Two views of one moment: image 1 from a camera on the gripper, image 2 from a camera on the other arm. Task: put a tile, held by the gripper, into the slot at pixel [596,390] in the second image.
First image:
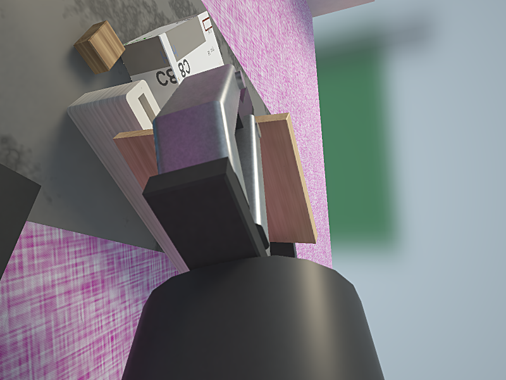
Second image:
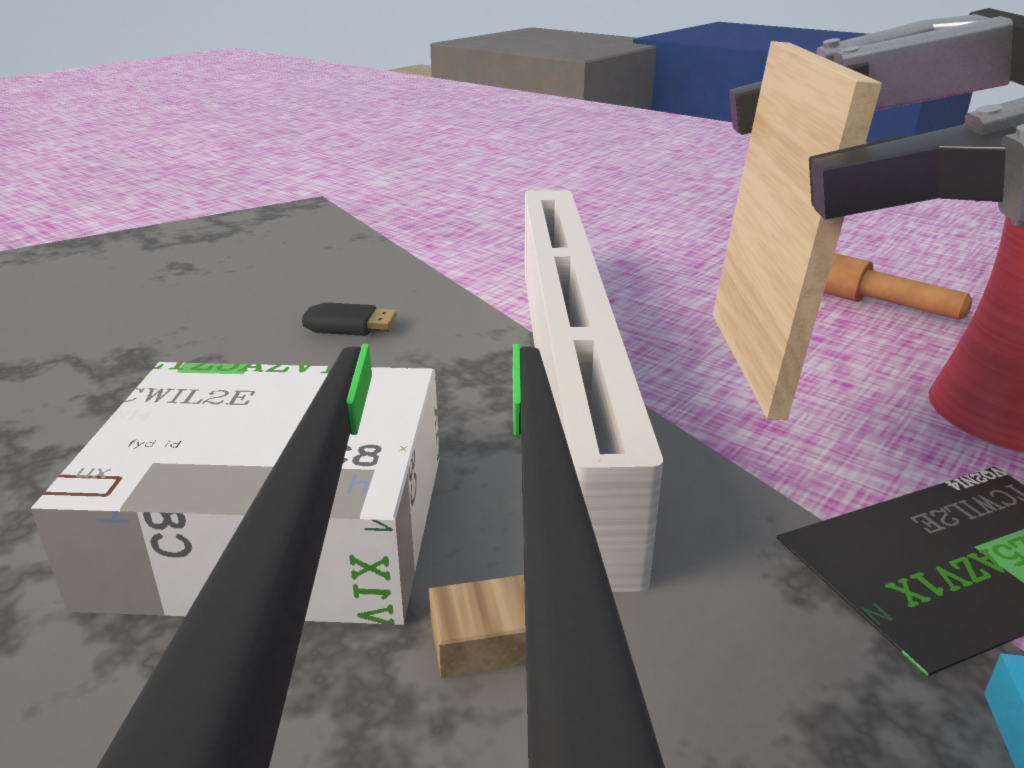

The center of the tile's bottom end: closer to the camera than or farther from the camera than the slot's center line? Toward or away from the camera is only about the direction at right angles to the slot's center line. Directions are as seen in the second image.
farther

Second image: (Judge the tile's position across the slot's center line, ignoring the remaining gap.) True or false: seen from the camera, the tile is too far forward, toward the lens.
False

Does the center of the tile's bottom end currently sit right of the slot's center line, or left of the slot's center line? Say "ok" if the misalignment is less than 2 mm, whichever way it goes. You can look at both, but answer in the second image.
right

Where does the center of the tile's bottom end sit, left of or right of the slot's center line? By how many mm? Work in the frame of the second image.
right, 39 mm

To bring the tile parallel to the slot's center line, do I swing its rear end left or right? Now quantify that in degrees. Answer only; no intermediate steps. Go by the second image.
left, 4°

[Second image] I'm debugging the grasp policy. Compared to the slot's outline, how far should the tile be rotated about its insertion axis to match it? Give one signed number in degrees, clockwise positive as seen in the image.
-2°

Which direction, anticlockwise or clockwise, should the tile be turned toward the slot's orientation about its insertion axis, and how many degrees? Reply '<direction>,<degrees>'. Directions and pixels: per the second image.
anticlockwise,2

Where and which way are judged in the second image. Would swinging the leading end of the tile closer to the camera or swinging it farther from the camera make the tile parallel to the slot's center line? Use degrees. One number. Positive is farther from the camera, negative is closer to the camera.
2

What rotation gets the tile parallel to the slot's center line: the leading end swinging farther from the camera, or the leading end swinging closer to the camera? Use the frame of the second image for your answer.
farther
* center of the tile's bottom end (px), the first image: [147, 190]
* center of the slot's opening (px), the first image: [167, 144]
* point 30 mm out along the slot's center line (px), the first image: [213, 138]
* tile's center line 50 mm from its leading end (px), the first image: [240, 187]
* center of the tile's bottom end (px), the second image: [745, 362]
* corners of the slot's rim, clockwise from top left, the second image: [573, 340], [594, 339], [625, 453], [599, 454]
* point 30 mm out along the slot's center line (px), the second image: [602, 289]
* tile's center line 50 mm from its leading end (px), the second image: [789, 180]
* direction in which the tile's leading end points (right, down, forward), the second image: [-0.08, 0.87, 0.48]
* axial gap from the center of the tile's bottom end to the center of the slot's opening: 8 mm
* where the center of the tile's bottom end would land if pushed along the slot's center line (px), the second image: [741, 387]
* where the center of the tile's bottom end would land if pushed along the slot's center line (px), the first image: [134, 191]

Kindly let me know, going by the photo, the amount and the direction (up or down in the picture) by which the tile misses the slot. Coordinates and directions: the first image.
Down, 22 mm

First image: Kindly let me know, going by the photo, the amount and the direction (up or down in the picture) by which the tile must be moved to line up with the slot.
Up, 22 mm
